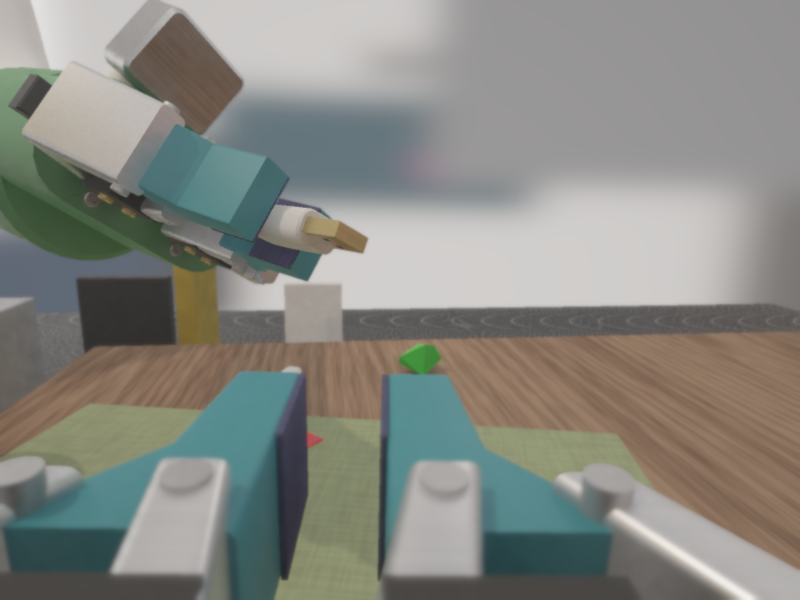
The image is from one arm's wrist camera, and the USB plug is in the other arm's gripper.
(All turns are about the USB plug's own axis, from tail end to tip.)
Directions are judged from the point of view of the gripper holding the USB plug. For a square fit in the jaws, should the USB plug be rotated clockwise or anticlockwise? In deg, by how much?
8.4° anticlockwise
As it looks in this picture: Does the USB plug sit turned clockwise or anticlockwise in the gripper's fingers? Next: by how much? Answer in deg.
8.4° anticlockwise
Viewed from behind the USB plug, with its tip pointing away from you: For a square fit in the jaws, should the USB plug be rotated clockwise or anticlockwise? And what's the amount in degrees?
8.4° anticlockwise
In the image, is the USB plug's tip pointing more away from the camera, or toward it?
toward
